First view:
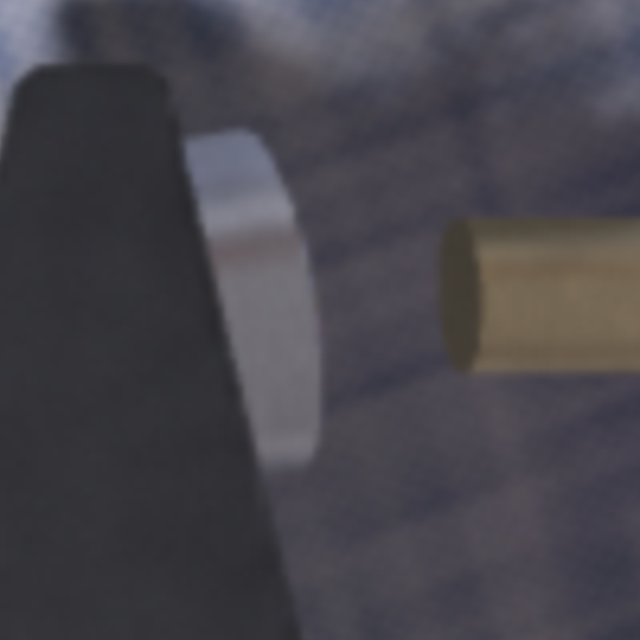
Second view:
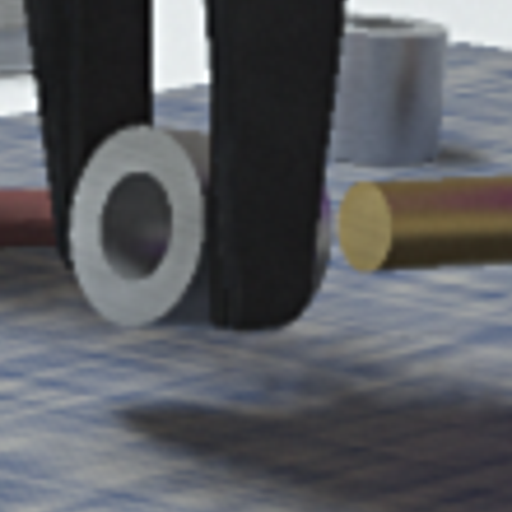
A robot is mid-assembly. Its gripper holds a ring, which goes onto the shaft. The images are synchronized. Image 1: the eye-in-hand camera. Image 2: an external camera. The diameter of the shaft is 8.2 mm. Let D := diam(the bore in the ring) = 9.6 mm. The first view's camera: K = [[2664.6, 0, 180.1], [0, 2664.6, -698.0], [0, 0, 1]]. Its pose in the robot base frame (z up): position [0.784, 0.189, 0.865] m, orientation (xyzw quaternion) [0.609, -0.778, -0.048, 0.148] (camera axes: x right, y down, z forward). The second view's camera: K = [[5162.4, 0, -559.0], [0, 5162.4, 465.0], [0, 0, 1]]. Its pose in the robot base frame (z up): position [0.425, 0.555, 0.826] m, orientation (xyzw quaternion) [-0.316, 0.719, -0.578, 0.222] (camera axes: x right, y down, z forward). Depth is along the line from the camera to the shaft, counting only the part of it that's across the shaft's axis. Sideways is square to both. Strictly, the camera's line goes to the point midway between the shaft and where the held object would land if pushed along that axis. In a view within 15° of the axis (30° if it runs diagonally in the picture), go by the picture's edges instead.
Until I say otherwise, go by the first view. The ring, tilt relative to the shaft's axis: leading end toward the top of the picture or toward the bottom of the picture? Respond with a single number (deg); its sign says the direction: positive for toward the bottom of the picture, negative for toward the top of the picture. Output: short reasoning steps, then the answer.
Leading end at (271, 294)
10 mm back along its center line: (93, 328)
If it were straight, that would be at (89, 295)
The difference has a component of 32.6 px toward the bottom of the picture
At about 20.07 px/mm, that's 32.6 / 20.07 = 1.6 mm
Its back end leans asin(1.6 / 10) = 9° that way, so its leading end points toward the top of the picture
So: -9
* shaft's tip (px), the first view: (459, 294)
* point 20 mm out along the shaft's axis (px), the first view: (100, 297)
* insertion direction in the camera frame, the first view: [0.98, 0.07, 0.20]
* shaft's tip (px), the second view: (364, 227)
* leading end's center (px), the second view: (267, 236)
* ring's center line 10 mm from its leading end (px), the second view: (182, 229)
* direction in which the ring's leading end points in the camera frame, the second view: [0.84, 0.03, 0.55]
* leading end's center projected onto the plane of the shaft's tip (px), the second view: (364, 231)
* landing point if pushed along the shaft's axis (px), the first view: (456, 293)

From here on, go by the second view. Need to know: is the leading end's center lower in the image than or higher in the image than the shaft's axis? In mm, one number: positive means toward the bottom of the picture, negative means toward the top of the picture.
0.4
